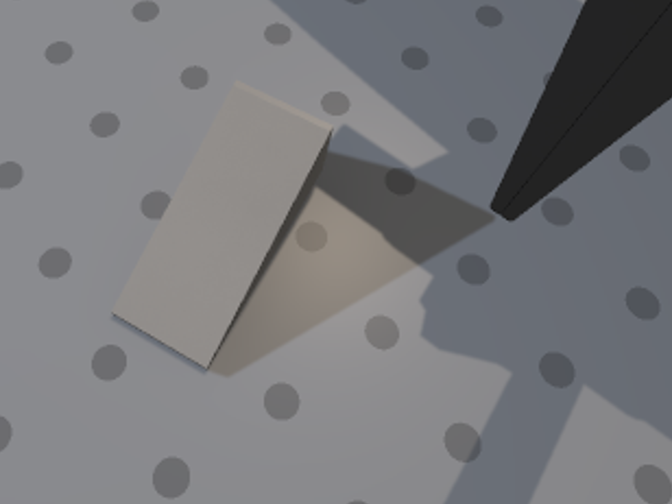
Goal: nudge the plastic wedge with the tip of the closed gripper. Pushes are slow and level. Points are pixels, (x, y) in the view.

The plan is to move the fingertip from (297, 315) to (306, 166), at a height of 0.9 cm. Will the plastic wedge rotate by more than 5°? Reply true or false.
true
